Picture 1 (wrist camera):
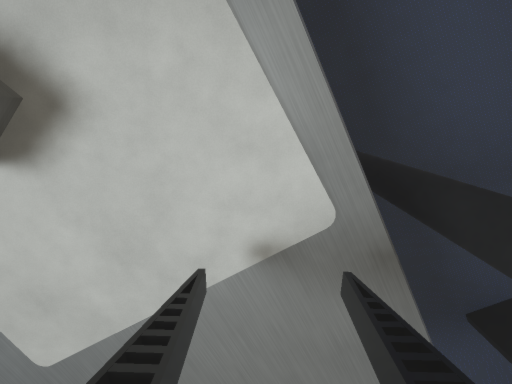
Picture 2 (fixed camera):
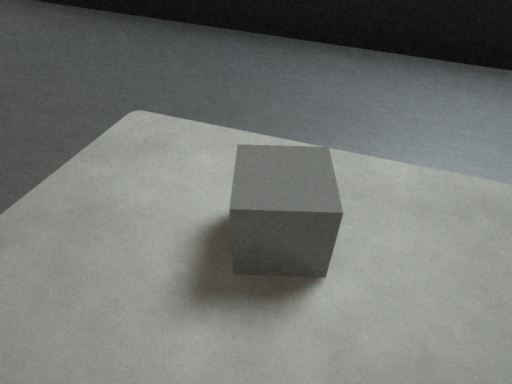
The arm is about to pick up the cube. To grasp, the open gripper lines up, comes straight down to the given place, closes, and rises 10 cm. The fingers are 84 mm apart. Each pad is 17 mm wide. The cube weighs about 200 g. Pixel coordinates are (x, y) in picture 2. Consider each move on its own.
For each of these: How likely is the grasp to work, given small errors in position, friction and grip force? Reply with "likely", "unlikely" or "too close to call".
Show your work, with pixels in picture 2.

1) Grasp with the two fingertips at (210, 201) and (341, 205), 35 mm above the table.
Way in: clear.
The fingers overlap it by 25 mm from their tips.
Width at the pads: 60 mm
Once gripped, the pads press on it head-on.
Weight: about 200 g
Center of mass: (281, 210), 1 mm horizontally from the middle of where it's gripped
The pads can hold that.
Answer: likely

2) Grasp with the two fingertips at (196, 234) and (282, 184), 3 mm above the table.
Way in: clear.
The fingers overlap it by 58 mm from their tips.
They meet a corner or a slope.
That's too steep for friction to hold.
Answer: unlikely
